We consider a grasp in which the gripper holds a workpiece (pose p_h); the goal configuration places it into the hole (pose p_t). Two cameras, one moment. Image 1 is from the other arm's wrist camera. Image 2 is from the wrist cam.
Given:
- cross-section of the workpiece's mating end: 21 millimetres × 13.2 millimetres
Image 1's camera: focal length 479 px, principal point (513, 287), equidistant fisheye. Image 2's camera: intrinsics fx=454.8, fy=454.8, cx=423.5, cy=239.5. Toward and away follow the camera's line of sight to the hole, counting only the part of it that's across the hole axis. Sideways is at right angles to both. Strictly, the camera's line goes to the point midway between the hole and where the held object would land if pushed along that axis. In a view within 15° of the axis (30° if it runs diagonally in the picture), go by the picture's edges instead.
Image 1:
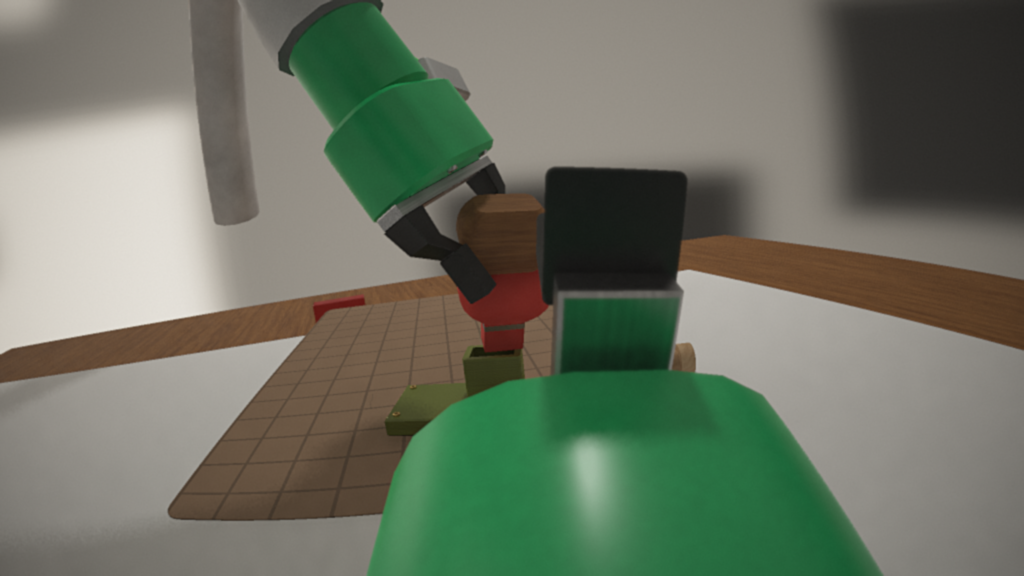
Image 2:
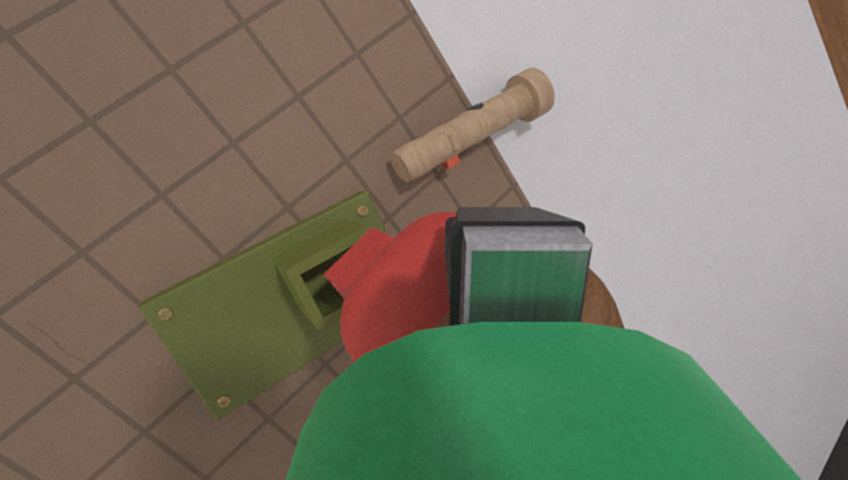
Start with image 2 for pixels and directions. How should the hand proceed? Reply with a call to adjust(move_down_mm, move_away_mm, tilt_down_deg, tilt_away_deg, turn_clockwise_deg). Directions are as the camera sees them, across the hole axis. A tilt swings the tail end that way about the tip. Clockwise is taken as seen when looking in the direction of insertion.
adjust(5.7, -0.2, -2, -19, 15)
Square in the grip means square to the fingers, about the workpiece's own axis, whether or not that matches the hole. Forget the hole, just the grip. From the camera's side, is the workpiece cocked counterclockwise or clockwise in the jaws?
counterclockwise
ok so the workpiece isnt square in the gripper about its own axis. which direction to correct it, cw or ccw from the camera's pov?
cw
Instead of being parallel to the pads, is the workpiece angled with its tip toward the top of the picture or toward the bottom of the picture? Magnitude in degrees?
up, 1 deg
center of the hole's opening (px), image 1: (492, 350)
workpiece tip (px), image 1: (501, 343)
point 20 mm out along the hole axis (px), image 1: (488, 315)
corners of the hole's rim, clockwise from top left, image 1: (473, 347), (515, 344), (514, 354), (468, 357)
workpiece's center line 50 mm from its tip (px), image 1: (504, 261)
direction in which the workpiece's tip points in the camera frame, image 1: [-0.03, 0.87, 0.49]
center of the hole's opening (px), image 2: (345, 277)
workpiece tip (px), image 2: (357, 263)
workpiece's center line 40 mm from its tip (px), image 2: (444, 317)
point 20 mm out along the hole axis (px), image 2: (366, 290)
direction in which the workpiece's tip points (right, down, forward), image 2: [-0.65, -0.31, 0.69]
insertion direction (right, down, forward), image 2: [-0.45, -0.12, 0.89]
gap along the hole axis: 2.8 mm
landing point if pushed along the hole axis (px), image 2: (355, 261)
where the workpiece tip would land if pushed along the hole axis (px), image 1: (502, 348)
